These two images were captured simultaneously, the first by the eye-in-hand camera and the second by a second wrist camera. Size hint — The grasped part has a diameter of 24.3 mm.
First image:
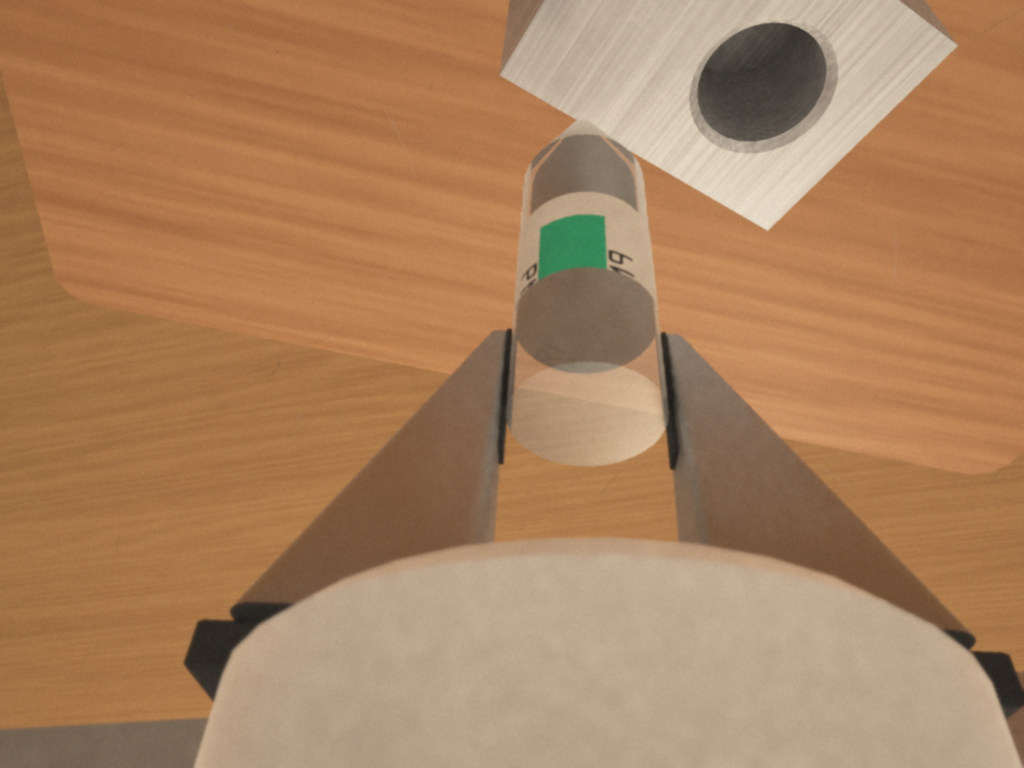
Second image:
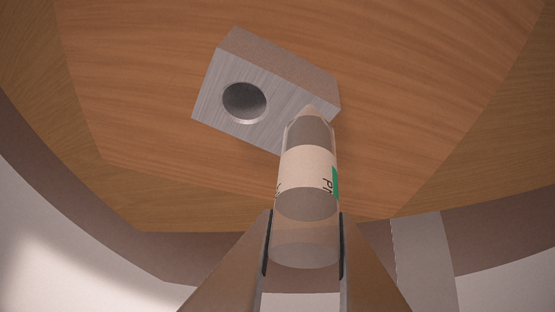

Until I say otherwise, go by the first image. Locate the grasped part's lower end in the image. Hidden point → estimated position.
[582, 132]

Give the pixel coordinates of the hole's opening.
[762, 89]

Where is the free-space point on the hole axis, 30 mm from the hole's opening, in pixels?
[787, 163]

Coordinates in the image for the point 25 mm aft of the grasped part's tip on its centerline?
[583, 197]

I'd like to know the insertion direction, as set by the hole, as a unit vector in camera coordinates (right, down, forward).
[0.05, -0.74, 0.67]

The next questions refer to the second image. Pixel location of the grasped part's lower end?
[309, 108]

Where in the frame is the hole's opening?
[243, 103]

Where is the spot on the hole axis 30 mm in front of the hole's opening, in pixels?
[231, 136]

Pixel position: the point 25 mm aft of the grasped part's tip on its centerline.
[309, 139]

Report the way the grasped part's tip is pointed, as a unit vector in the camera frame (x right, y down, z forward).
[0.11, -0.73, 0.67]

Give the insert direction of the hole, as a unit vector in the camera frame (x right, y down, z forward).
[0.11, -0.73, 0.67]

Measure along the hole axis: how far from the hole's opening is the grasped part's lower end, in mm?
11 mm

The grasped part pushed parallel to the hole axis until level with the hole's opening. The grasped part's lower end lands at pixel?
[309, 97]

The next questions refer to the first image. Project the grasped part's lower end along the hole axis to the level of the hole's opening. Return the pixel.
[581, 107]

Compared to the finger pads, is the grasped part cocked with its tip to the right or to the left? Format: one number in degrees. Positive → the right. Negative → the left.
0
